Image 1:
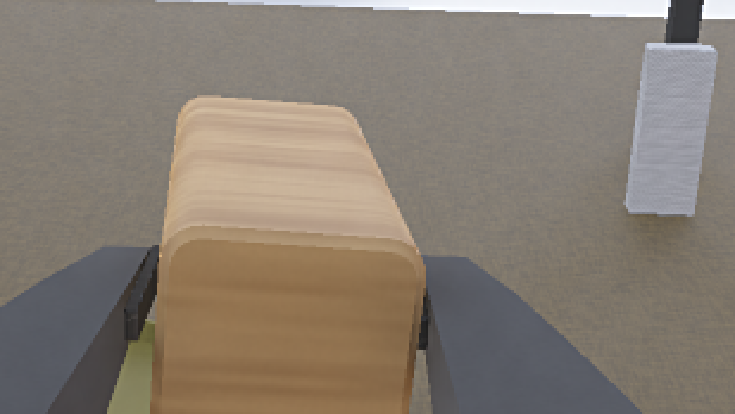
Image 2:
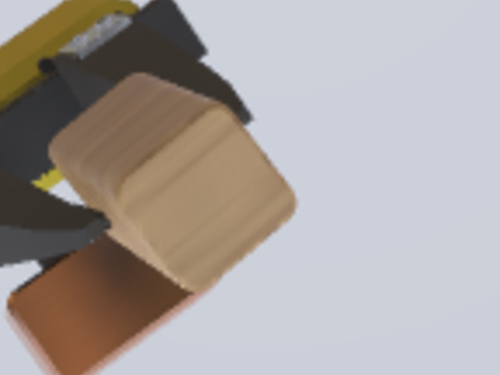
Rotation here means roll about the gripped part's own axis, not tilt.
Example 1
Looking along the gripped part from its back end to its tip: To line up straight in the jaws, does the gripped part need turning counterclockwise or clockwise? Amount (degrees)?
Counterclockwise, 4°
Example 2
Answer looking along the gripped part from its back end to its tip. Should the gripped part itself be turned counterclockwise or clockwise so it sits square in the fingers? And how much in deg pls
Counterclockwise, 4°
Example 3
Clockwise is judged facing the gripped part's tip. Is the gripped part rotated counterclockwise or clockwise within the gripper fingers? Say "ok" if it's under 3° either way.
Counterclockwise
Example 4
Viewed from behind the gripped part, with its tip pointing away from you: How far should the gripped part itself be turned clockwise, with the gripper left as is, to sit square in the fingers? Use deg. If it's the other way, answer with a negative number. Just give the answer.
-4
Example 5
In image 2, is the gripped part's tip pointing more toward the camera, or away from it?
Toward
